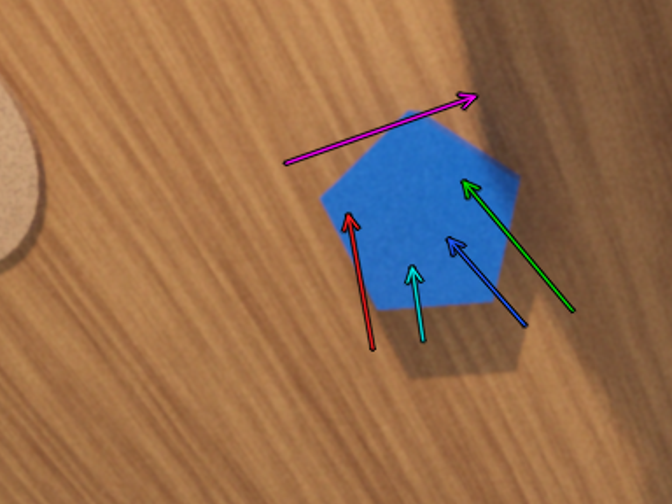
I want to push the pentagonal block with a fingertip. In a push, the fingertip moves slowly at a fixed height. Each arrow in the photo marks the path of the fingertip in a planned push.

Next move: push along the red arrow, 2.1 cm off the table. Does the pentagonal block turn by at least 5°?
Yes
